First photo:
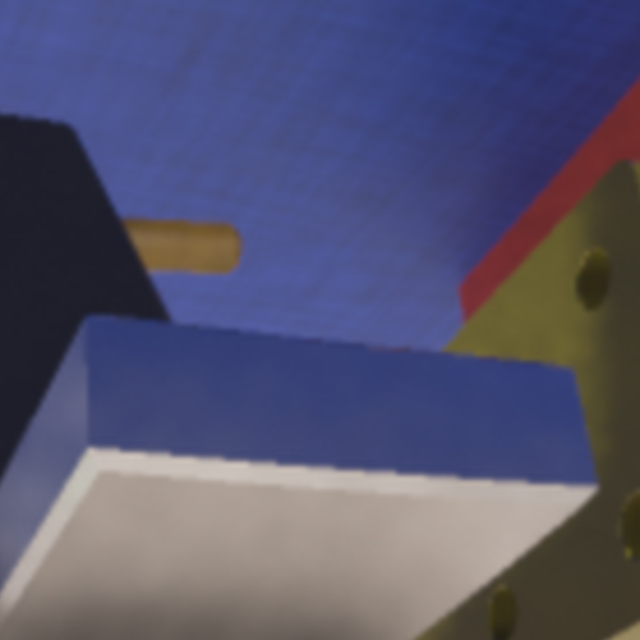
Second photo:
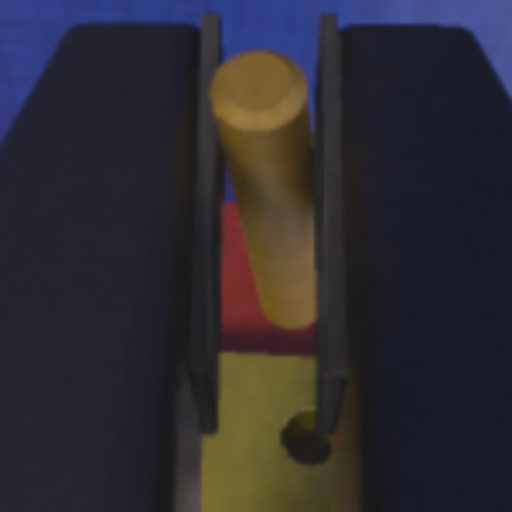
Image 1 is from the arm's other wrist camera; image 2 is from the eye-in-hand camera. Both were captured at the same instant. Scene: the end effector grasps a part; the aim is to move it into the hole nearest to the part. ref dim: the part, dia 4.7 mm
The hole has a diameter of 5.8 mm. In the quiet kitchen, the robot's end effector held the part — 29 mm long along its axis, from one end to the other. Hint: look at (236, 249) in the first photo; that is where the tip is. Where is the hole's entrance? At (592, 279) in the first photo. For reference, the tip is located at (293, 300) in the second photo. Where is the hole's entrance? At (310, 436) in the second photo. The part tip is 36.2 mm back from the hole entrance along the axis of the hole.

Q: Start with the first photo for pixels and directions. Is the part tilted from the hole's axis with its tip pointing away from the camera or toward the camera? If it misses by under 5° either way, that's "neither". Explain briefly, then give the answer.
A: Tip at (236, 249)
10 mm back along its center line: (126, 243)
If it were straight, that would be at (128, 235)
The difference has a component of 1.5 px away from the camera
At about 2.89 px/mm, that's 1.5 / 2.89 = 0.5 mm
Its tail end leans asin(0.5 / 10) = 3° that way, so its tip points toward the camera
Answer: neither
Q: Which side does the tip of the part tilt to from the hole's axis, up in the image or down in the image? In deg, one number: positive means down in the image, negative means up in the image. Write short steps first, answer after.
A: Tip at (236, 249)
10 mm back along its center line: (126, 243)
If it were straight, that would be at (128, 235)
The difference has a component of 7.8 px down in the image
At about 11.35 px/mm, that's 7.8 / 11.35 = 0.7 mm
Its tail end leans asin(0.7 / 10) = 4° that way, so its tip points up in the image
Answer: -4
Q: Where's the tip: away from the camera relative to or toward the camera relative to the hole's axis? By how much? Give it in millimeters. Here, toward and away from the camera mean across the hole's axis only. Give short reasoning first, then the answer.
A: The first photo: tip at (236, 249), hole at (592, 279)
The second photo: tip at (293, 300), hole at (310, 436)
Let g be the gap along the axis, d the offset away from the first photo's camera, and s the offset downward in the first photo
s ≈ 1.4 mm
In the first photo it looks 31.7 mm out along the axis: 0.84 g + 0.54 d = 31.7
In the second photo it looks -2.5 mm across the axis (right is positive): -0.88 d - 0.47 s = -2.5
Solving: g = 36.4 mm, d = 2.1 mm
Answer: away, 2.1 mm
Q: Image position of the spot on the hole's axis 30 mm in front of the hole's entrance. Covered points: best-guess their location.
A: (310, 243)
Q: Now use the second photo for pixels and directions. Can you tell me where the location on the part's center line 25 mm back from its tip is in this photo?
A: (264, 126)
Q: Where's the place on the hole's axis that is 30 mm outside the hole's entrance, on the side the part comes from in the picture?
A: (325, 333)
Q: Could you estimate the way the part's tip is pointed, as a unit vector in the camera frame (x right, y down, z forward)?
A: [0.09, 0.45, 0.89]
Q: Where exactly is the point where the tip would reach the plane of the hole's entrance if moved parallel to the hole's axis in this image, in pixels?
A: (285, 434)
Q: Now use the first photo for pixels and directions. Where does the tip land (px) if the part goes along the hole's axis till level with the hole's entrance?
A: (579, 292)
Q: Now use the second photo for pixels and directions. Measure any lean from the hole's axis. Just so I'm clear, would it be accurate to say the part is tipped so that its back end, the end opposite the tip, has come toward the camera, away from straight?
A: Yes
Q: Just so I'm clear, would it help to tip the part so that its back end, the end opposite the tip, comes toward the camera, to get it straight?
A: No
